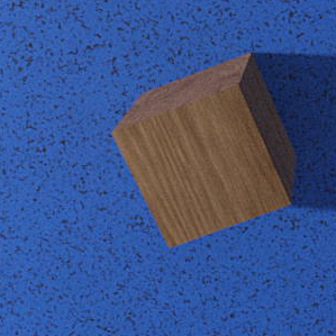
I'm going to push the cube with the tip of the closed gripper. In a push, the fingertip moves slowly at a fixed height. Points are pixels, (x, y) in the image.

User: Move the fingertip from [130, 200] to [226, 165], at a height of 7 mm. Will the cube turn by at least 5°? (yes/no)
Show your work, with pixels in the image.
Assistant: In the image, it goes mostly right.
The center of mass is at [212, 145]. Projected to the push's height, it's at [218, 131].
The push's line passes below the center of mass.
Pushing right, below the center of mass, turns it counterclockwise.
Answer: yes
